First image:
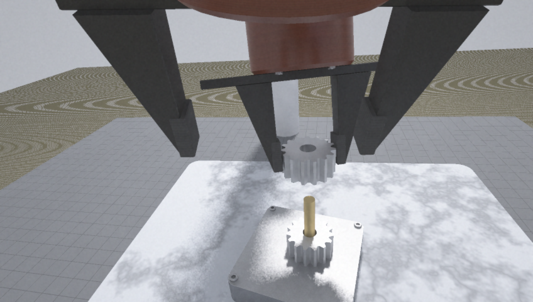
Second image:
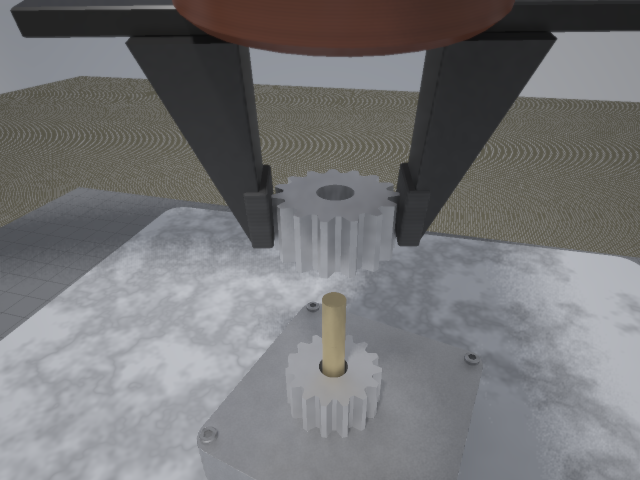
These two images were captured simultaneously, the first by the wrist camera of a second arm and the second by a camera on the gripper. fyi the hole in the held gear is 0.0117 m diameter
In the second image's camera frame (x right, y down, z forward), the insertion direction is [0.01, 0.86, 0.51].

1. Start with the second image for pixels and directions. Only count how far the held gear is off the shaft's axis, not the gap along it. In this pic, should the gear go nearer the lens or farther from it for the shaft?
Farther
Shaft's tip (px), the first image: (309, 199)
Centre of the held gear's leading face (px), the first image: (308, 170)
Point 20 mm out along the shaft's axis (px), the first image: (308, 177)
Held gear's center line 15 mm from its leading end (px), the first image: (307, 152)
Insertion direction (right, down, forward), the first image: [0.08, 0.88, 0.48]
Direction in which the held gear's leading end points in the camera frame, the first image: [0.08, 0.88, 0.48]
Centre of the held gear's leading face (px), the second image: (334, 243)
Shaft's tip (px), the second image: (334, 299)
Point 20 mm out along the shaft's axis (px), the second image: (334, 252)
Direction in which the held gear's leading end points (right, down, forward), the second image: [0.01, 0.86, 0.51]
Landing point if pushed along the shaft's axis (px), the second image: (334, 303)
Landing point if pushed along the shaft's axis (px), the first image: (308, 197)
